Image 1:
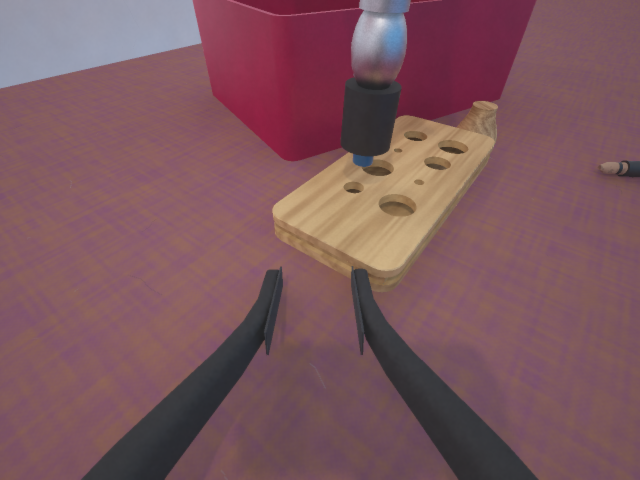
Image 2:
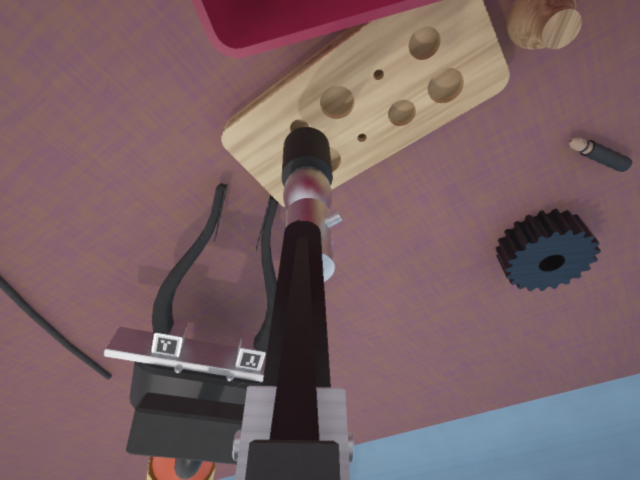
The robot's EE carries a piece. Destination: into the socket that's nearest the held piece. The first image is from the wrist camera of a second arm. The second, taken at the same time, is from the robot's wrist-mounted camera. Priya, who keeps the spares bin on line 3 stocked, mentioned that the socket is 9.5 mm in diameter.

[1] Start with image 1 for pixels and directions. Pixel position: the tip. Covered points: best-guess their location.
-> (362, 161)
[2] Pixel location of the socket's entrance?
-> (353, 187)
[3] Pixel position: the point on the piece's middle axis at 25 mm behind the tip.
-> (370, 103)
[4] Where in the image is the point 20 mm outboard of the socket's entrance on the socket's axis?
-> (357, 147)
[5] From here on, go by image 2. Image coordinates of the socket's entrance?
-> (299, 128)
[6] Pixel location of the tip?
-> (306, 138)
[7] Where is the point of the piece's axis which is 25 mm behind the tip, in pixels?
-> (307, 168)
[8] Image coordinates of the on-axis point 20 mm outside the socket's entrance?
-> (298, 149)
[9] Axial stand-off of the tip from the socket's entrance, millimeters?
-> 12.0 mm
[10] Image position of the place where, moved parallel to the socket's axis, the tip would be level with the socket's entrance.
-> (306, 126)
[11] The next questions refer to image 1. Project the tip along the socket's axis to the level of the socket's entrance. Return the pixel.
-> (360, 184)
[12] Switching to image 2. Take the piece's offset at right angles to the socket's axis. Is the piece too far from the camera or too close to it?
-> Too close to the camera, by 1.3 mm.
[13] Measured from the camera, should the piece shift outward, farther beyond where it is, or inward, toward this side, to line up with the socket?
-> Outward
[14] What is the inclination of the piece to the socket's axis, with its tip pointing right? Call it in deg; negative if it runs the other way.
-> -1.8
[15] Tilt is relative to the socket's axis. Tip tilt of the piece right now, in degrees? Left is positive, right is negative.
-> +1.8°
